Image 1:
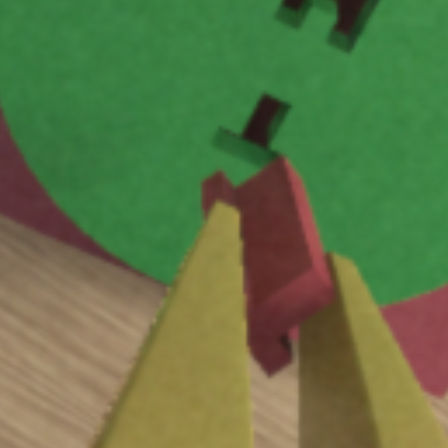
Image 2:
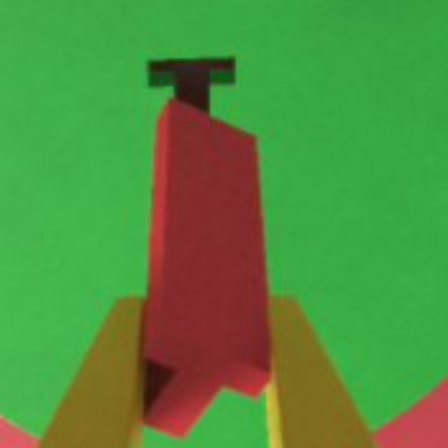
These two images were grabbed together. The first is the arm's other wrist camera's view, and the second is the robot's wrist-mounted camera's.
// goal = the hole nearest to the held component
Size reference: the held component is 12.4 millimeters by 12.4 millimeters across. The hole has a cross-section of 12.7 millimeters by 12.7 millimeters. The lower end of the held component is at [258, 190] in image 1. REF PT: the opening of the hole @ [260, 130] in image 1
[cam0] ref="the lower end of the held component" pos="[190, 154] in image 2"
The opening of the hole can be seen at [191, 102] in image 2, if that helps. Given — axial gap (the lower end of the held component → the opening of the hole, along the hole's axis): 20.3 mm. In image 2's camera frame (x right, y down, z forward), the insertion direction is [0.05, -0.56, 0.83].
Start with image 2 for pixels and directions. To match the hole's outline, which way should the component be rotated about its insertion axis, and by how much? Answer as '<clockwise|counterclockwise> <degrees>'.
counterclockwise 29

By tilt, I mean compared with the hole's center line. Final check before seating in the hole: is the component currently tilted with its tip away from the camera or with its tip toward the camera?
It is tilted with its tip 11° toward the camera.

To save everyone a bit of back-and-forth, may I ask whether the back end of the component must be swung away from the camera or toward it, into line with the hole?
Toward

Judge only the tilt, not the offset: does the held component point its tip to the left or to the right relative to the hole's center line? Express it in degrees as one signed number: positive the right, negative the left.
-1

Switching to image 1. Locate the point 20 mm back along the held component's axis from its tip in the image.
[268, 239]

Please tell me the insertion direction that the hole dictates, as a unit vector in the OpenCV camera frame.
[0.05, -0.41, 0.91]

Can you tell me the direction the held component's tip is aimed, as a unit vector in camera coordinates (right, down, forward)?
[-0.04, -0.24, 0.97]

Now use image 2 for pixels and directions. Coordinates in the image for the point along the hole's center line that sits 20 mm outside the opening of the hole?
[190, 152]

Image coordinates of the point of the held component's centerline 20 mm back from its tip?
[189, 249]

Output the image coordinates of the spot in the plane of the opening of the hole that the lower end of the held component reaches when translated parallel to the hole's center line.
[191, 103]

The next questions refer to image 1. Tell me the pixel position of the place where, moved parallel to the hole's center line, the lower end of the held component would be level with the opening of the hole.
[260, 129]

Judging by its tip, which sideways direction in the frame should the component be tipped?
Right
